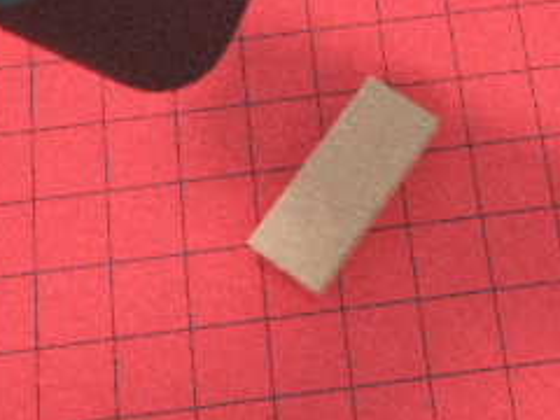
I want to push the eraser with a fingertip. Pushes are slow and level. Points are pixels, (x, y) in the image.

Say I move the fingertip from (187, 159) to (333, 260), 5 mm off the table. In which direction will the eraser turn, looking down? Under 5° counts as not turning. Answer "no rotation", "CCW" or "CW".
CCW
